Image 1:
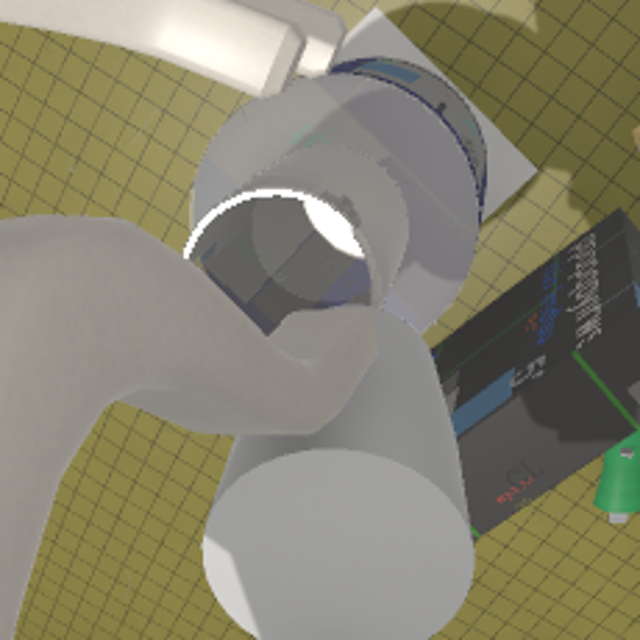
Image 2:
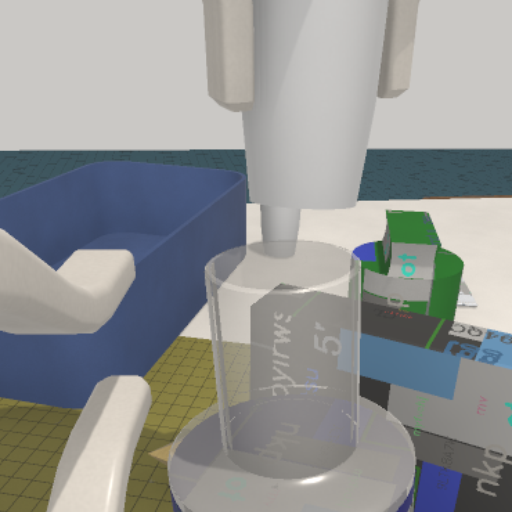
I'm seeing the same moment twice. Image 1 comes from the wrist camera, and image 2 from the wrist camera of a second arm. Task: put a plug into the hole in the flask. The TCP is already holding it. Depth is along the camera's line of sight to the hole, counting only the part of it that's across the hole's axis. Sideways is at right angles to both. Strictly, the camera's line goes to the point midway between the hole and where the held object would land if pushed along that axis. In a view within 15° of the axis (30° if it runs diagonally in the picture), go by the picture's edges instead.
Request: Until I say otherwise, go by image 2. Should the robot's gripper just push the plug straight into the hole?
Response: No. Swing the plug's tail end 4.8° left and 7.4° closer to the camera, pivoting on its leading end. Shift the plug 4.7 mm left and 16.1 mm closer to the camera. Then push it straight in.
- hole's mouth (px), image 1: (275, 291)
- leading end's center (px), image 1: (354, 378)
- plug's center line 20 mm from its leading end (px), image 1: (346, 455)
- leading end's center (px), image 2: (302, 202)
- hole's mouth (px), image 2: (282, 262)
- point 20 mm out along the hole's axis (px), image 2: (278, 162)
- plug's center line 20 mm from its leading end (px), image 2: (307, 106)
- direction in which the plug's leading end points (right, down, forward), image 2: [-0.05, 0.95, 0.32]
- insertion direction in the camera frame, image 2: [0.04, 0.90, 0.44]
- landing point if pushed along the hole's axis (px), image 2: (303, 238)
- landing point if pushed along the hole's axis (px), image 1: (362, 358)

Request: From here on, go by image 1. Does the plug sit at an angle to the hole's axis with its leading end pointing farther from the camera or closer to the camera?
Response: closer

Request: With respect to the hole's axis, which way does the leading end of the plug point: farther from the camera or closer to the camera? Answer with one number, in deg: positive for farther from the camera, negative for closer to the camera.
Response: -3.7
